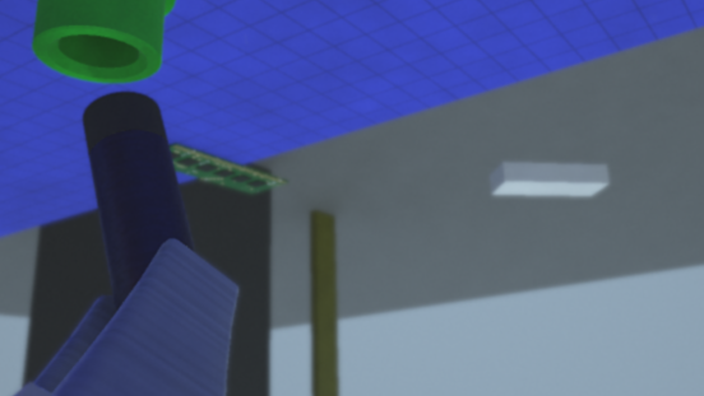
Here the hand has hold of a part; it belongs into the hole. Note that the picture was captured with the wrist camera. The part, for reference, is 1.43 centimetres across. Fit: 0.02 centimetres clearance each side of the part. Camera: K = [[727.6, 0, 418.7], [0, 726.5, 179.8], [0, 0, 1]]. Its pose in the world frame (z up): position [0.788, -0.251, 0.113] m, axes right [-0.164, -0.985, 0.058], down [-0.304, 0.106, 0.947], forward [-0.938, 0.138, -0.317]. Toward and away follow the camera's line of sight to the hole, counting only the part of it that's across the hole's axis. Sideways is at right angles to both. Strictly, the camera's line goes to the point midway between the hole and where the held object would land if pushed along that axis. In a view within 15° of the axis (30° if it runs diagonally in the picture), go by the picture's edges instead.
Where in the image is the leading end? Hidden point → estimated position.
(121, 115)
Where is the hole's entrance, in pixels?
(98, 58)
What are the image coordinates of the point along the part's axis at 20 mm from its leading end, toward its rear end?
(139, 197)
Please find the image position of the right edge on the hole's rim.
(138, 63)
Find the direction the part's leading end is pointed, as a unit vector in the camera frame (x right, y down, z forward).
[-0.36, -0.79, 0.49]
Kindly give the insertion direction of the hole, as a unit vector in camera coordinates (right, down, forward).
[-0.06, -0.95, 0.32]
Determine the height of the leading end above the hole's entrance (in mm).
11.1
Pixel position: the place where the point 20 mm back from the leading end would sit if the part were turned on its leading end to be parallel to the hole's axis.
(114, 213)
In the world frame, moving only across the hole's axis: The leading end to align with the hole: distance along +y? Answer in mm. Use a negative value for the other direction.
3.7
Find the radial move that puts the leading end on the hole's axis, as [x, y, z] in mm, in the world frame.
[3.5, 3.7, 0.0]
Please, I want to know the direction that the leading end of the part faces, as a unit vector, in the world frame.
[-0.16, 0.34, -0.93]
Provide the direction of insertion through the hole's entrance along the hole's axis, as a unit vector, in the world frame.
[0.00, 0.00, -1.00]
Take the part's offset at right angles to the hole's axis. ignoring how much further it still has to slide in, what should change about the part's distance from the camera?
make it closer
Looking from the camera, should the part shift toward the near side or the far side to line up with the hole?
Near side
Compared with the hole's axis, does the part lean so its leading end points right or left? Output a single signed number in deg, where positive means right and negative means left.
-11
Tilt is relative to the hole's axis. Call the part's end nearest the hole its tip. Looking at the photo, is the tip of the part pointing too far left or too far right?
It's pointing too far left.
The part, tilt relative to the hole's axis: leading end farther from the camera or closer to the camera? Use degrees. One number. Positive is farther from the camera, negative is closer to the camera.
19
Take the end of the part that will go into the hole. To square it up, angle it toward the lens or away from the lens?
Toward the lens
